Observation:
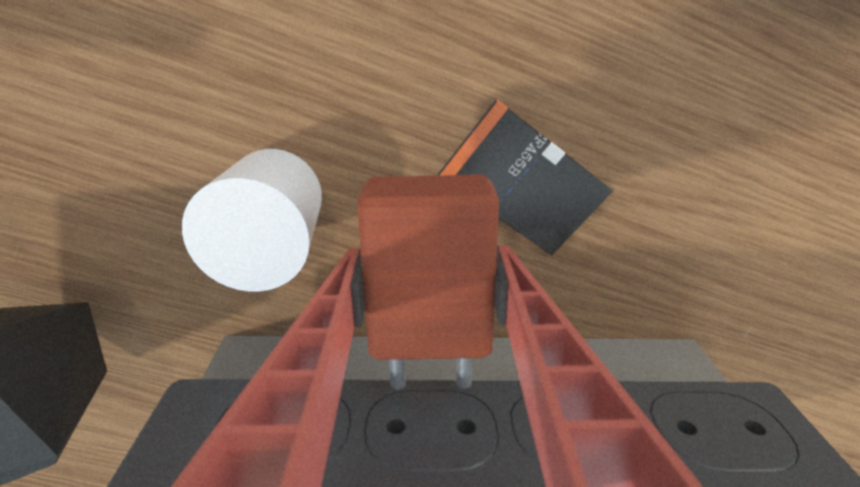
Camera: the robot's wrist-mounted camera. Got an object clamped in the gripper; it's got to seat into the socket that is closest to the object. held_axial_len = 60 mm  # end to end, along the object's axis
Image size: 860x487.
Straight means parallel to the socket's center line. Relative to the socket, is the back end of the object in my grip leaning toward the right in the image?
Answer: No
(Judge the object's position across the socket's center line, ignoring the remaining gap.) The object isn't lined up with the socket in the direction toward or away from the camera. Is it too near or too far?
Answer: Too far
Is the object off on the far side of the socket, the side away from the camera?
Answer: Yes
